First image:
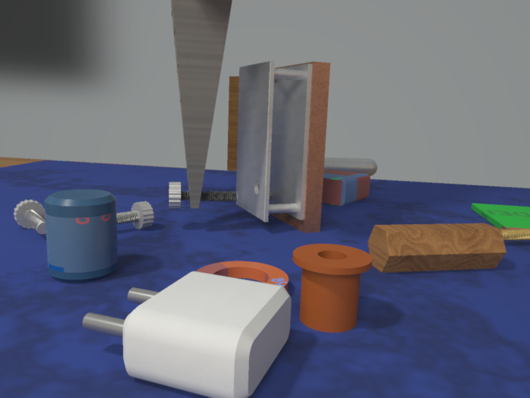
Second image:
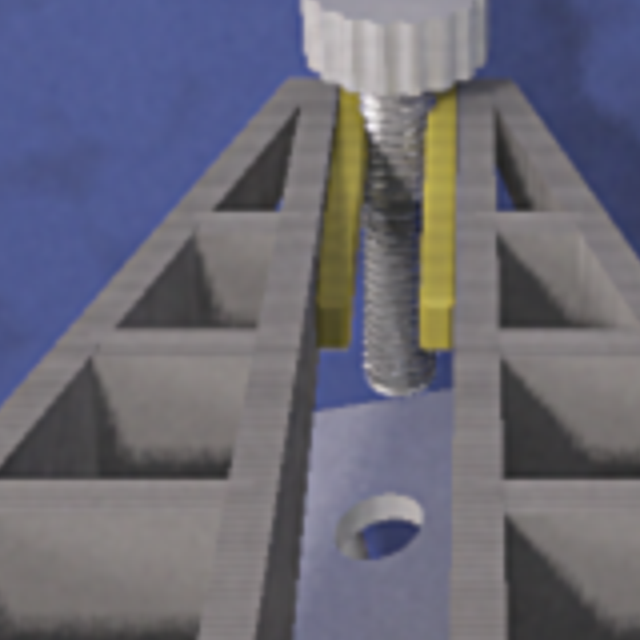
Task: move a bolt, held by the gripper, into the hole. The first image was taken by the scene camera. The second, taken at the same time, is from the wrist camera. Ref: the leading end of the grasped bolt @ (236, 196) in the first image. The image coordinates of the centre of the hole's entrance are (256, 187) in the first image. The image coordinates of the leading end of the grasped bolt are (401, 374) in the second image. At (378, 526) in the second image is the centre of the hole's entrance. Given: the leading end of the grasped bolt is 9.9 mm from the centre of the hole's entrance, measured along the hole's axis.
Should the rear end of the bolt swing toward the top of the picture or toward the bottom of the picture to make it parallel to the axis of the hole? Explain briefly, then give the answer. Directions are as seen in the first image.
Leading end at (236, 196)
30 mm back along its center line: (180, 195)
If it were straight, that would be at (181, 198)
The difference has a component of 2.9 px toward the top of the picture
At about 1.92 px/mm, that's 2.9 / 1.92 = 1.5 mm
Its rear end leans asin(1.5 / 30) = 3° that way, so its leading end points toward the bottom of the picture
Final answer: Down

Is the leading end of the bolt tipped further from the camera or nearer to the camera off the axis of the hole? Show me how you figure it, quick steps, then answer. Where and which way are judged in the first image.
If it were straight, the bolt would be seen about 71° from end-on
It's seen about 82° from end-on
Its rear end leans 82 - 71 = 11° further from the camera, so its leading end points nearer to the camera
Final answer: Nearer

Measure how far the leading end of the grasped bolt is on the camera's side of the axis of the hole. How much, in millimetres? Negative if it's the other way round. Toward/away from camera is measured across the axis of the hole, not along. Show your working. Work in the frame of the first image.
The first image: leading end at (236, 196), hole at (256, 187)
The second image: leading end at (401, 374), hole at (378, 526)
Let g be the gap along the axis, d the offset away from the first image's camera, and s the offset downward in the first image
s ≈ 4.6 mm
In the first image it looks 10.9 mm out along the axis: 0.93 g + 0.36 d = 10.9
In the second image it looks 4.9 mm across the axis (right is positive): 1.0 d + 0.04 s = 4.9
Solving: g = 9.9 mm, d = 4.7 mm
Final answer: -4.7

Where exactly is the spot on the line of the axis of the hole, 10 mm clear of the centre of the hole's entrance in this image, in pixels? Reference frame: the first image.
(239, 187)

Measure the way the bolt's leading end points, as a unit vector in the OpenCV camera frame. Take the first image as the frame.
[0.98, 0.01, 0.19]

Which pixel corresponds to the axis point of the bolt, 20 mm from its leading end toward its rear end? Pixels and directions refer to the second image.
(398, 160)

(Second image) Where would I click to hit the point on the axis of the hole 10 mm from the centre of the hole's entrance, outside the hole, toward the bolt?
(351, 424)

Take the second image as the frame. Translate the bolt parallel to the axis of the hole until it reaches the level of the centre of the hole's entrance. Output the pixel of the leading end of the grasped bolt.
(426, 473)

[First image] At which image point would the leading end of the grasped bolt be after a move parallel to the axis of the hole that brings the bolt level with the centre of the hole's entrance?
(253, 196)

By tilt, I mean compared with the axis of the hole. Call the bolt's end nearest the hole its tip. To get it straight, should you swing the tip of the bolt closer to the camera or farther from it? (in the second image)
closer

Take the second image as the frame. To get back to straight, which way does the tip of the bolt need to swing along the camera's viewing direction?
Toward the camera
